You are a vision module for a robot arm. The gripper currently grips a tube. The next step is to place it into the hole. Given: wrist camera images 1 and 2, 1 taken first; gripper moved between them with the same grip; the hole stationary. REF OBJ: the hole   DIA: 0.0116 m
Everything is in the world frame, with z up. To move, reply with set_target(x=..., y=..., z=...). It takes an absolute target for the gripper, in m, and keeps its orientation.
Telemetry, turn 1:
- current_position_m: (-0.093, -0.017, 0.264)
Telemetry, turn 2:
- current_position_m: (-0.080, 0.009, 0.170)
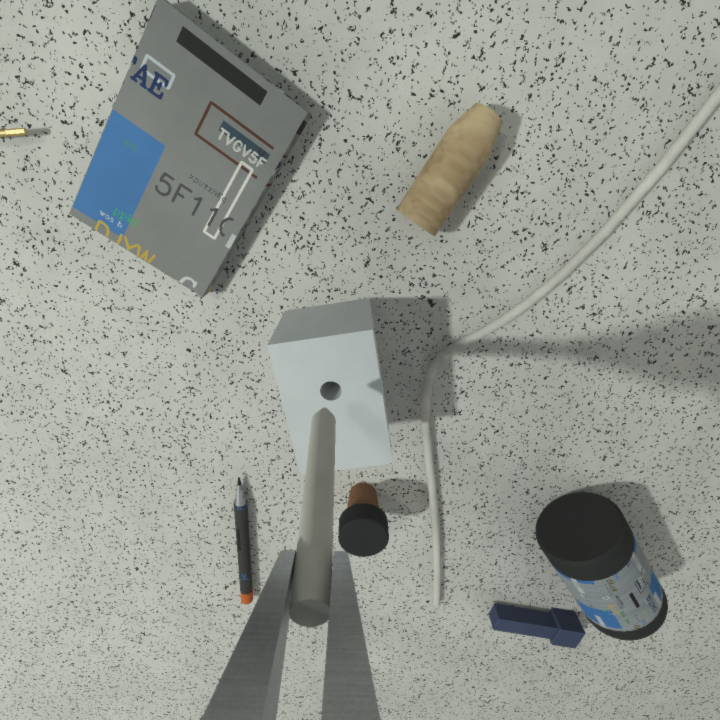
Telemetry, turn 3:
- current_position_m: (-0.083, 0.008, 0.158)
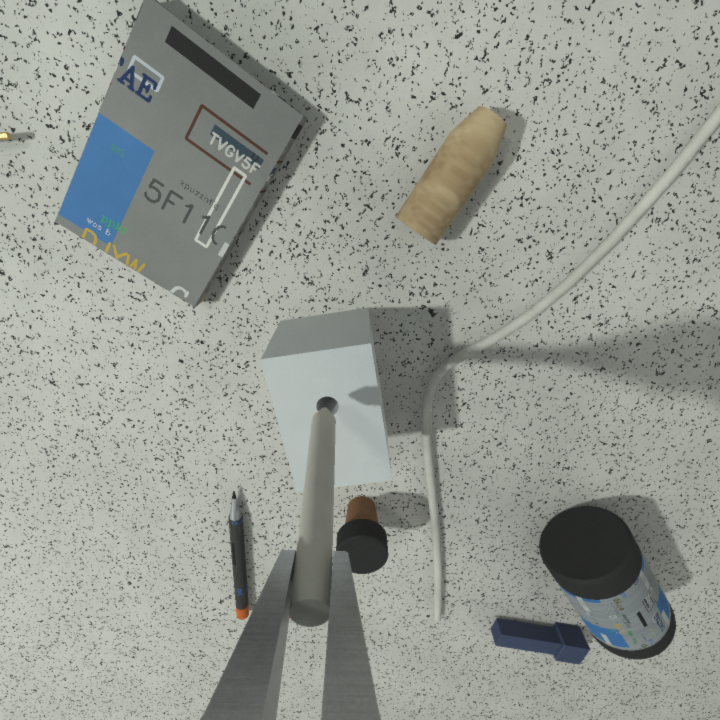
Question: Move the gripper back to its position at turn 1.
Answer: set_target(x=-0.093, y=-0.017, z=0.264)
